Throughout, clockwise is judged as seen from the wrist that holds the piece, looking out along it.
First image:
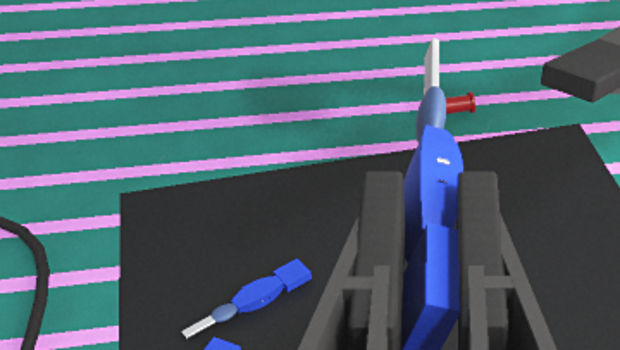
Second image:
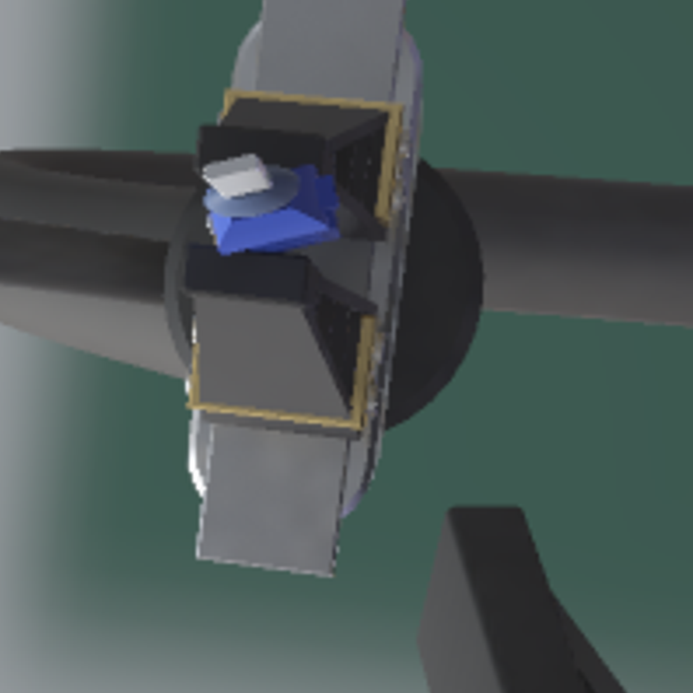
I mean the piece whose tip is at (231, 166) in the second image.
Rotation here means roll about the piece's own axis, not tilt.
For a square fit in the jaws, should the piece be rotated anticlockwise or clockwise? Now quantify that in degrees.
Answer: Anticlockwise, 19°
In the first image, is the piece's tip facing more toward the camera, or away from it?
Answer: Away
